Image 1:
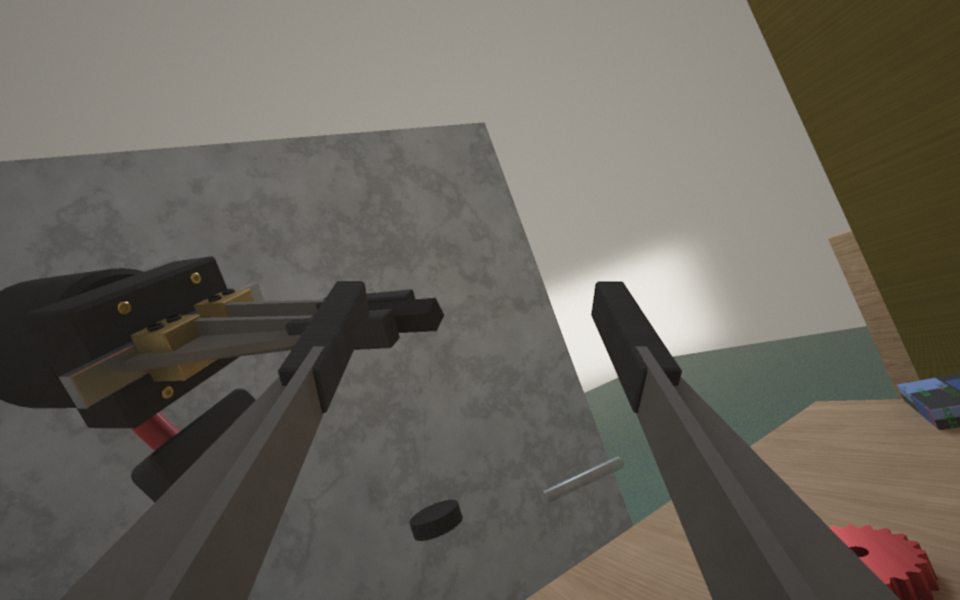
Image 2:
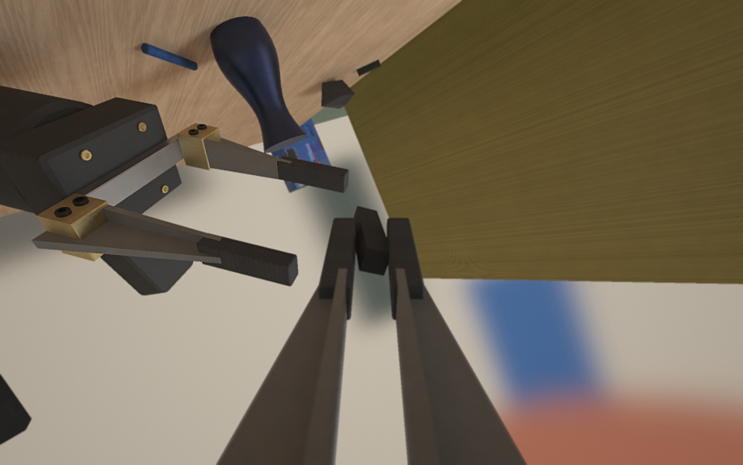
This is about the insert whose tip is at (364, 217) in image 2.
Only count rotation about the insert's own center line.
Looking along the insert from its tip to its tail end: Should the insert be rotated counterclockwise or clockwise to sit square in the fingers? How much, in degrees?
17° clockwise

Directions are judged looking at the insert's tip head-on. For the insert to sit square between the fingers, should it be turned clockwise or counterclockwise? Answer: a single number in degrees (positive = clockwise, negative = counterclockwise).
17

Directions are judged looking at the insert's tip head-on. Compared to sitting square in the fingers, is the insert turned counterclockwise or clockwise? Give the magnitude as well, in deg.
17° counterclockwise

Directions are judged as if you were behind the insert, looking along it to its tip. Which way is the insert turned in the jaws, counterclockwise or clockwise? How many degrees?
17° clockwise
